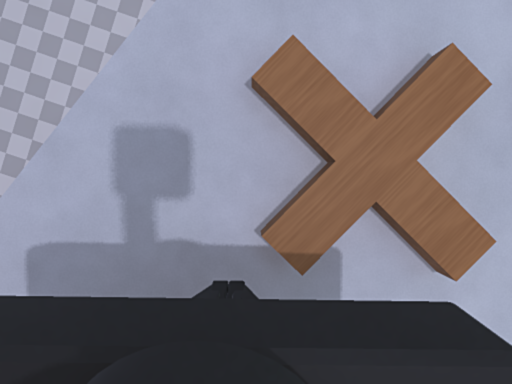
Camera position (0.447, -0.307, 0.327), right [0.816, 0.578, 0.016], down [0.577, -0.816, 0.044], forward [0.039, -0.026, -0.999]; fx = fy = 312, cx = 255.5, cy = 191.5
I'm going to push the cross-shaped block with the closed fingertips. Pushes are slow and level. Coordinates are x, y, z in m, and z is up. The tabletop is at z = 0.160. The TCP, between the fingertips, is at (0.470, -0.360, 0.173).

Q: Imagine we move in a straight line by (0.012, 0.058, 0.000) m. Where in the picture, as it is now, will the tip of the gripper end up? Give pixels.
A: (315, 209)

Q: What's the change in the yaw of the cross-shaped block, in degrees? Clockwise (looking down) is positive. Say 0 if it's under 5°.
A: 0

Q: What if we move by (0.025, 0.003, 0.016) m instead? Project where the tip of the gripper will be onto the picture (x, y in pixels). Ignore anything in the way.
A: (275, 330)
